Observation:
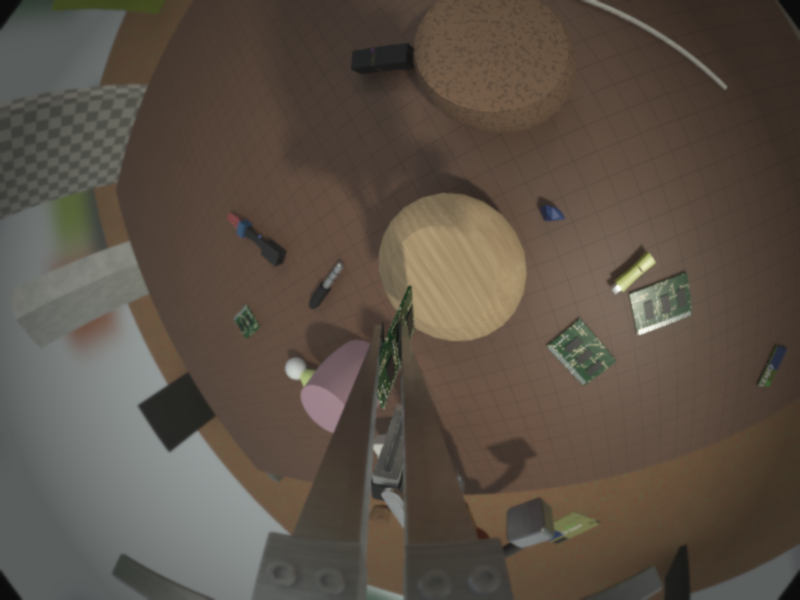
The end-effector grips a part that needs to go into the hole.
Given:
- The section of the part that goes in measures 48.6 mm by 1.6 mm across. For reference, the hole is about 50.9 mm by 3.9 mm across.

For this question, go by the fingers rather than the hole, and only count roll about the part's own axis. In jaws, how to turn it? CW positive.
-18.4°

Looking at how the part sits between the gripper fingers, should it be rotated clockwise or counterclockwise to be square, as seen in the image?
Counterclockwise

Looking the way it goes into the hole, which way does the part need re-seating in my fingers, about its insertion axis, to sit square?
Counterclockwise

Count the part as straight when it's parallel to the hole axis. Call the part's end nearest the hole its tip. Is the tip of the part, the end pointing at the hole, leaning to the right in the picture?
Yes

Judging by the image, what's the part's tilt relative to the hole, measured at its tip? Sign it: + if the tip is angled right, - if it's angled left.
5.3°

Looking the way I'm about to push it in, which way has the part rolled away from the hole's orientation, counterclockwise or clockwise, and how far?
Clockwise, 7.2°.

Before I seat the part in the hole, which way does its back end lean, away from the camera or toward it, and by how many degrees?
Toward the camera, by 23.8 degrees.

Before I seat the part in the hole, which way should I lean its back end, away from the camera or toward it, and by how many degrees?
Away from the camera, by 23.8 degrees.

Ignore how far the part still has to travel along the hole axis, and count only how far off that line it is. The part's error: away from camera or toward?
Away from the camera.
